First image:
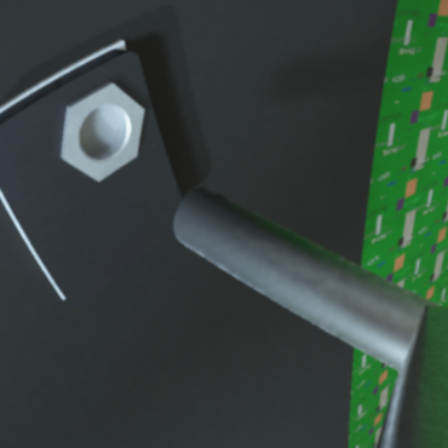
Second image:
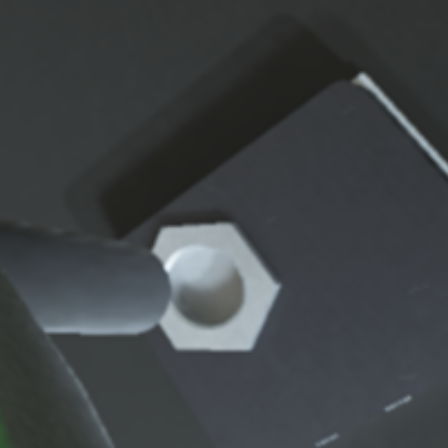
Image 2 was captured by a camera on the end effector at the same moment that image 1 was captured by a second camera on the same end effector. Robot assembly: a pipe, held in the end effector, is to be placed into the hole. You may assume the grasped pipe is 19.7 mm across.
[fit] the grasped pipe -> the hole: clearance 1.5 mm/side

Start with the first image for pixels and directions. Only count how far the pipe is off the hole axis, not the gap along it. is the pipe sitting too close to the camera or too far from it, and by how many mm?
too far from the camera, 10 mm

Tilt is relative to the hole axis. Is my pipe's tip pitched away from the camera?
No.

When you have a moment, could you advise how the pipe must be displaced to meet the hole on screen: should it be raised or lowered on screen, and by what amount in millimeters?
Raised, 7 mm

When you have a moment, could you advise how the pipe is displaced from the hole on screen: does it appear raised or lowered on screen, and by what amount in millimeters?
Lowered, 7 mm

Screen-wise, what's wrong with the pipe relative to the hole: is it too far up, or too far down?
It's too far down on the screen.
